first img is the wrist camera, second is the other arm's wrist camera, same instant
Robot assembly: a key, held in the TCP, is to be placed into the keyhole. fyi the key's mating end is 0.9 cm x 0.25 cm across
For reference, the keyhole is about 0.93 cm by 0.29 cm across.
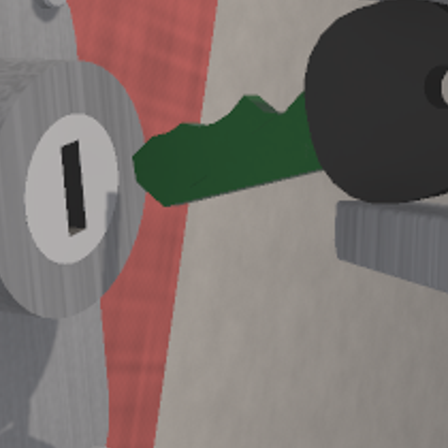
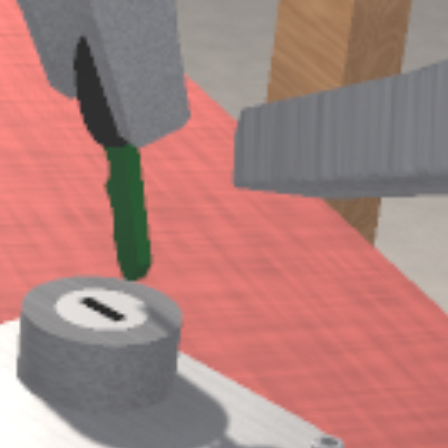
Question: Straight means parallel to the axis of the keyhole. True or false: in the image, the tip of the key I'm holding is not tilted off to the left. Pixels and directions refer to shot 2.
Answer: True
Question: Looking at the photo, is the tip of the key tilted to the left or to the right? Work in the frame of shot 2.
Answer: To the right.
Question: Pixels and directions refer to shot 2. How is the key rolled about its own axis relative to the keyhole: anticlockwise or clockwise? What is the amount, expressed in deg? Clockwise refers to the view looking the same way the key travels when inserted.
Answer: Clockwise, 14°
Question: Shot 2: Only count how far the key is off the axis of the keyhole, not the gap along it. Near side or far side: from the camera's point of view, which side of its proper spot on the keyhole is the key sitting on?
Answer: Far side
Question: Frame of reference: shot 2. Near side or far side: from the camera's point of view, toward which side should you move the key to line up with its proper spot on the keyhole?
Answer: Near side
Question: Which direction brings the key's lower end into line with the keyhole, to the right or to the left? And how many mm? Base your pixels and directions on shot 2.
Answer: Left, 5 mm
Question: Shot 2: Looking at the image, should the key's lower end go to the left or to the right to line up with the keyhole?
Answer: Left
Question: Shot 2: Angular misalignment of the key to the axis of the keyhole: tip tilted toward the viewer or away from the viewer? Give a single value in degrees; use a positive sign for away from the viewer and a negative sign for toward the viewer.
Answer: -11
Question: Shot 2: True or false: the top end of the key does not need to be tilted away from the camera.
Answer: True
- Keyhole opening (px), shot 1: (73, 188)
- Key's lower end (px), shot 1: (142, 168)
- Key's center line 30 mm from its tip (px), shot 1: (389, 103)
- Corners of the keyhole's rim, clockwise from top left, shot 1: (60, 146), (78, 139), (86, 228), (68, 237)
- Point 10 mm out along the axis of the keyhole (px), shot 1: (157, 195)
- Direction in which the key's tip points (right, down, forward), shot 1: [-0.85, 0.26, 0.47]
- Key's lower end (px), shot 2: (134, 278)
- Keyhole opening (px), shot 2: (102, 309)
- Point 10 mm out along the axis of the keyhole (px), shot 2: (107, 252)
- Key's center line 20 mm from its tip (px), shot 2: (119, 157)
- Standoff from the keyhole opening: 4 mm
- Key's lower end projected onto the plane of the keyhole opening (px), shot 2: (132, 299)
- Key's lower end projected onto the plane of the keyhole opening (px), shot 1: (112, 166)
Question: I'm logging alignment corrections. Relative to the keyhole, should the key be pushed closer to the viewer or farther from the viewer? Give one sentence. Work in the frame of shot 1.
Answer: It should be pushed closer to the viewer.
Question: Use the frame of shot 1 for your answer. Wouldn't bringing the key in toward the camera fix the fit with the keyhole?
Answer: Yes
